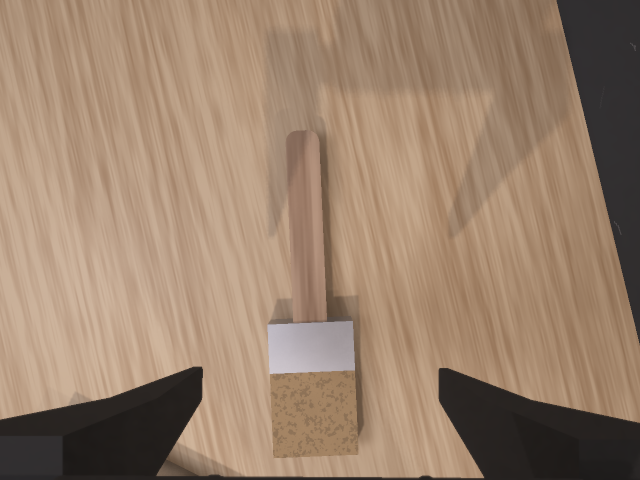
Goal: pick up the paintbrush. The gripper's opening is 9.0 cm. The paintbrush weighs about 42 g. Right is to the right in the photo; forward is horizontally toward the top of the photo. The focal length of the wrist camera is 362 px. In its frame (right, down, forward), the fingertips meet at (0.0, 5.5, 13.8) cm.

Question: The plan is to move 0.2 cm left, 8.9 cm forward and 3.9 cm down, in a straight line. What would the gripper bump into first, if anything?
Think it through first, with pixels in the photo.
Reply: Path of the gripper's tip: (320, 383) to (316, 171)
Height above the table: 6.6 cm to 2.7 cm
Nothing is in the way.
Answer: Nothing

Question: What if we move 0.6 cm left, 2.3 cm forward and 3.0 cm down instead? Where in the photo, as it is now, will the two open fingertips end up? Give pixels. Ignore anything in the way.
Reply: (211, 307) and (404, 308)

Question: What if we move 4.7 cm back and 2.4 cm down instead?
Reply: (219, 467) and (421, 468)

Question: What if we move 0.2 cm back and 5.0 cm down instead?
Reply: (234, 349) and (407, 350)

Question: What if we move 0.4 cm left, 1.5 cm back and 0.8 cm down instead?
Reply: (199, 412) and (422, 413)

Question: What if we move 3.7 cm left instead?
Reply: (105, 382) and (341, 383)

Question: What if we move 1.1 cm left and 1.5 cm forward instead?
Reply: (174, 343) and (409, 344)

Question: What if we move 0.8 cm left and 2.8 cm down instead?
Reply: (205, 358) and (401, 359)

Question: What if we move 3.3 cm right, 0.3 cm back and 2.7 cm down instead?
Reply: (294, 365) and (491, 366)
